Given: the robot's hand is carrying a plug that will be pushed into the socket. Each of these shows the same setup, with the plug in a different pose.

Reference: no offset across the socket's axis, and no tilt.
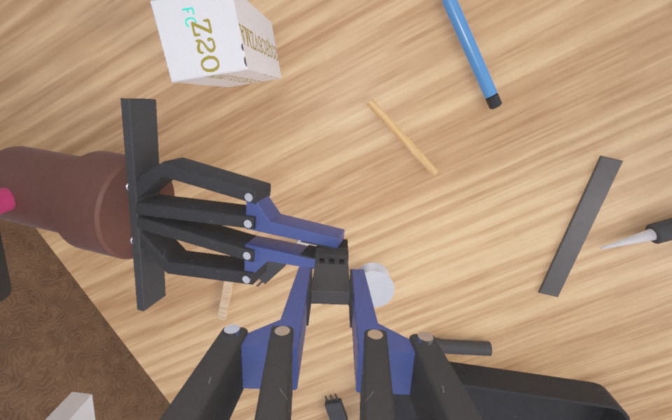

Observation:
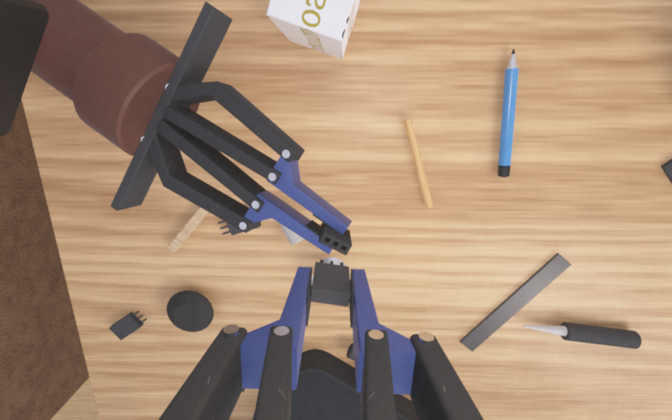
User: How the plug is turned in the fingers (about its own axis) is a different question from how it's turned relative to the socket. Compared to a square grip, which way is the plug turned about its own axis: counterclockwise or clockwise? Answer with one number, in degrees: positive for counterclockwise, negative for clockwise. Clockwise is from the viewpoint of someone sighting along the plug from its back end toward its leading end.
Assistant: -7

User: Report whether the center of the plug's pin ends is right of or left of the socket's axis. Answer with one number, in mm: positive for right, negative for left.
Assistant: -2.3

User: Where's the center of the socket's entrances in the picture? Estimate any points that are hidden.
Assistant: [335, 244]

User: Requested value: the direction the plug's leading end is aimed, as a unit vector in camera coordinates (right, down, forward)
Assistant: [0.01, -0.30, 0.96]

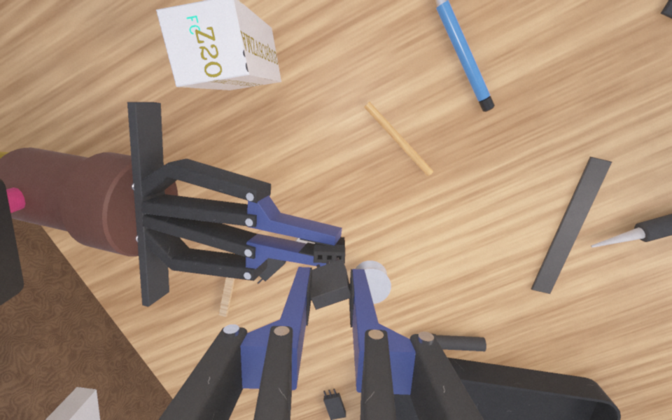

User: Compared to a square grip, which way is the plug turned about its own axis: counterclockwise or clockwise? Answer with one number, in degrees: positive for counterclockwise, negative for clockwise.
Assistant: 21

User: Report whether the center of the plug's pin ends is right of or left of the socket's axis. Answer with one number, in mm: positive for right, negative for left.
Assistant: -0.6

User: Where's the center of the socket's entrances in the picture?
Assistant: [329, 257]

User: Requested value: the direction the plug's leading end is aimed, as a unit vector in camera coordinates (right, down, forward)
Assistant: [-0.07, -0.30, 0.95]

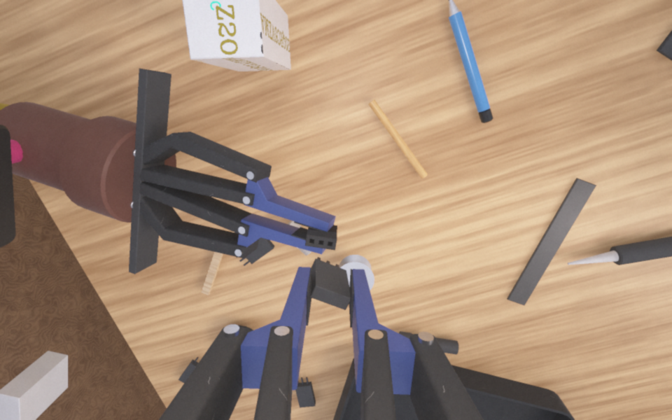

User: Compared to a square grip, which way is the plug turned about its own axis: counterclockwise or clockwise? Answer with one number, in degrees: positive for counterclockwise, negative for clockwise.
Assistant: -22

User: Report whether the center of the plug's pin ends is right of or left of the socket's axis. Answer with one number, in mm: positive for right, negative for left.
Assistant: 4.5

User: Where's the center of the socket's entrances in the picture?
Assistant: [320, 242]

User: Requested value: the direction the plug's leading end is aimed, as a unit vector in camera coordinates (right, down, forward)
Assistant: [-0.06, -0.30, 0.95]

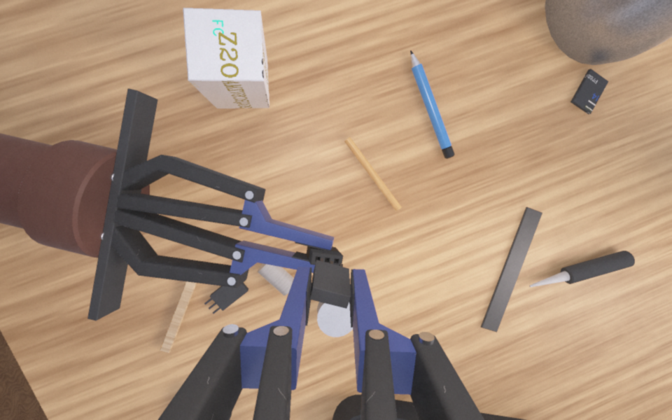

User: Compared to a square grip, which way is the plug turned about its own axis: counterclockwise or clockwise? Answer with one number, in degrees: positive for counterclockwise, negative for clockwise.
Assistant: -14

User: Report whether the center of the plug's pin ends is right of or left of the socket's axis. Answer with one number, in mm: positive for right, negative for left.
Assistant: 0.5

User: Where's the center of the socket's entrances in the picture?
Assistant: [327, 260]

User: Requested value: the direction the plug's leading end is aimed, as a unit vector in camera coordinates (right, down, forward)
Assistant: [0.01, -0.30, 0.96]

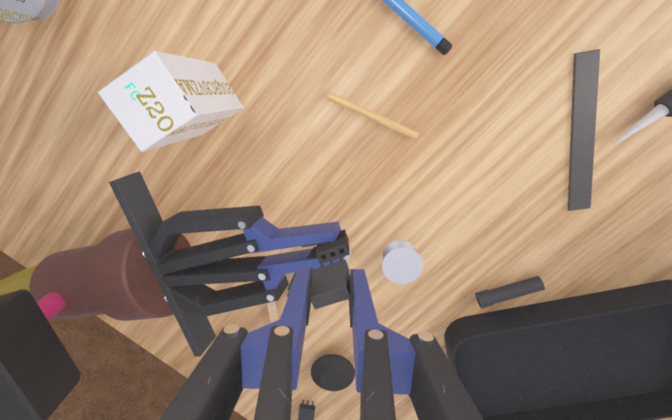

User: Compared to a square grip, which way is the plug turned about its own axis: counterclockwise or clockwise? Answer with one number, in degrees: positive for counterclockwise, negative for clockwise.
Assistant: 22

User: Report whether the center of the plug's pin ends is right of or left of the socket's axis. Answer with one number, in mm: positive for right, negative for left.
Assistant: -0.3

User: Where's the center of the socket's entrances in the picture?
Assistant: [332, 254]

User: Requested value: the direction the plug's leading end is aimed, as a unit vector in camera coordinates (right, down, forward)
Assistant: [0.01, -0.30, 0.96]

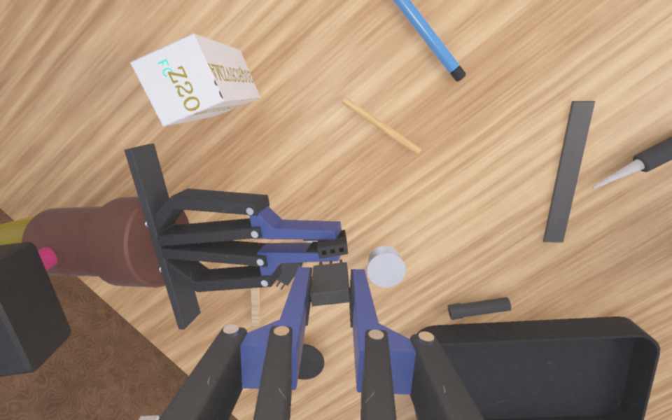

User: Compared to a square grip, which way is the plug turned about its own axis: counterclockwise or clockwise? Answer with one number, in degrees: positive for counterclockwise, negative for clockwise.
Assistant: 9

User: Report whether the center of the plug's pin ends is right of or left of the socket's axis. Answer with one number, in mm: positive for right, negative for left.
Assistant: -0.9

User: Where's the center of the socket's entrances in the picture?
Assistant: [332, 251]

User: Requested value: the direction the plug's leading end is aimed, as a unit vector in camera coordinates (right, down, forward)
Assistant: [-0.01, -0.31, 0.95]

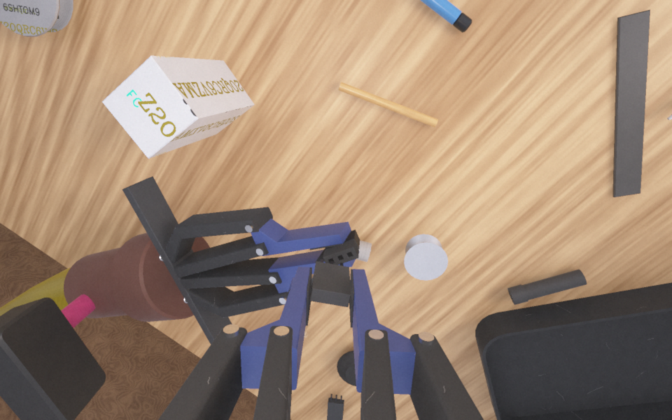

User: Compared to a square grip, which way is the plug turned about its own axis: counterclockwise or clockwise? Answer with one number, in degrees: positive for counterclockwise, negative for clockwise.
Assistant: -8

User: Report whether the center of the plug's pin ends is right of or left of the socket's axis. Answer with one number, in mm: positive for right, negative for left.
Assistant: -3.9

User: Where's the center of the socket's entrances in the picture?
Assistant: [340, 258]

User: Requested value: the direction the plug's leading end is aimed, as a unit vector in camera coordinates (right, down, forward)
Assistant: [0.01, -0.30, 0.96]
